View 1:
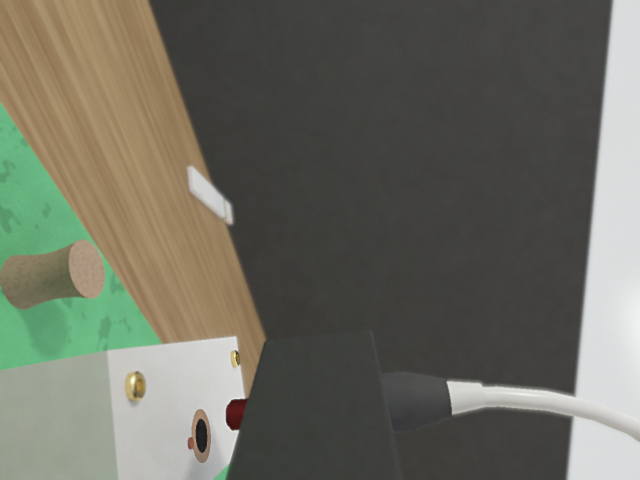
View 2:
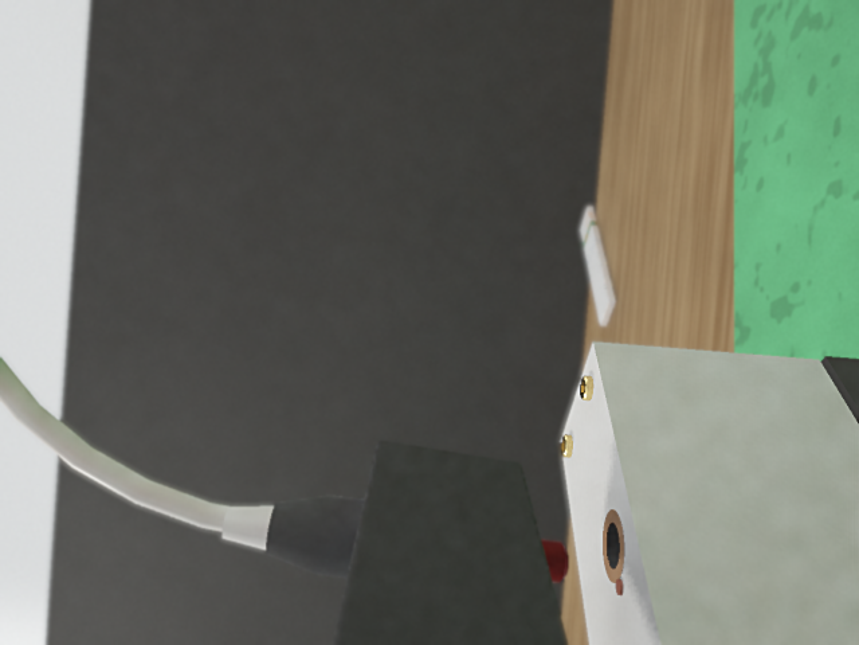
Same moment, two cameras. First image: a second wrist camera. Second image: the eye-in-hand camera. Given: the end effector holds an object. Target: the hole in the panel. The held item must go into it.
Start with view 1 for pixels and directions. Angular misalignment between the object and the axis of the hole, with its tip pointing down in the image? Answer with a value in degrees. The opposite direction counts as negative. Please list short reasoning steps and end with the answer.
Tip at (228, 415)
30 mm back along its center line: (389, 402)
If it were straight, that would be at (387, 388)
The difference has a component of 14.5 px down in the image
At about 5.86 px/mm, that's 14.5 / 5.86 = 2.5 mm
Its tail end leans asin(2.5 / 30) = 5° that way, so its tip points up in the image
=> -5
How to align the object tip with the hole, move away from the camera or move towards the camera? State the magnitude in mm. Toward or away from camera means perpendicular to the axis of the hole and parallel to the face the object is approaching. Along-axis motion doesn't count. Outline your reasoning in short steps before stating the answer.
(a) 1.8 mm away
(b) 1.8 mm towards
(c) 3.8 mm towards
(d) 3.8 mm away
View 1: tip at (228, 415), hole at (201, 435)
View 2: tip at (564, 562), hole at (613, 545)
Let g be the gap along the axis, d the offset away from view 1's camera, and s the offset downward in view 1
s ≈ -2.7 mm
In view 1 it looks 5.1 mm out along the axis: 0.93 g + 0.36 d + 0.01 s = 5.1
In view 2 it looks 2.7 mm across the axis (down is positive): -0.93 d - 0.37 s = 2.7
Solving: g = 6.2 mm, d = -1.8 mm
=> a
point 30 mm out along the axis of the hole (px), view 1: (357, 409)
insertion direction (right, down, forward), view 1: [-0.98, 0.19, 0.07]
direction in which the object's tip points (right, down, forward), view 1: [-0.99, 0.11, 0.09]
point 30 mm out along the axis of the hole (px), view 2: (394, 528)
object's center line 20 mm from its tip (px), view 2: (421, 545)
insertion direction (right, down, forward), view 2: [1.00, 0.08, 0.01]
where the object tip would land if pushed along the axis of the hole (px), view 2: (609, 566)
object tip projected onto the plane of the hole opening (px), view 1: (196, 420)
